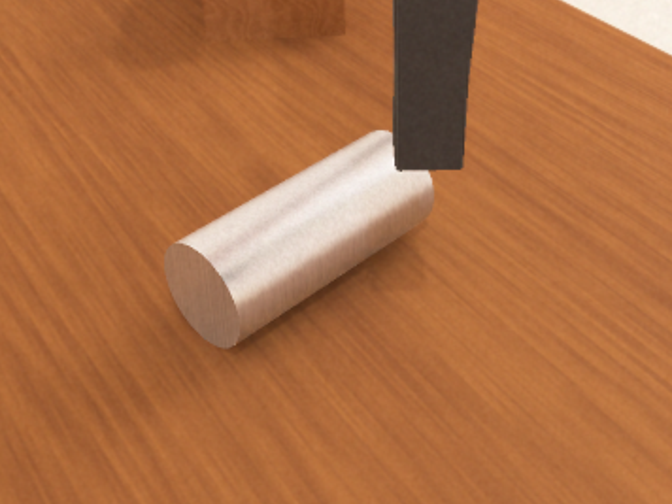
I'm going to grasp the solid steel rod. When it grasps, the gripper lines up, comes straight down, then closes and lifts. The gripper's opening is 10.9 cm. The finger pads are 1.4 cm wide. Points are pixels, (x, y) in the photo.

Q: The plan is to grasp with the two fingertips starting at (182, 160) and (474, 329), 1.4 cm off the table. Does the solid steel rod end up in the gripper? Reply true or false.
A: true
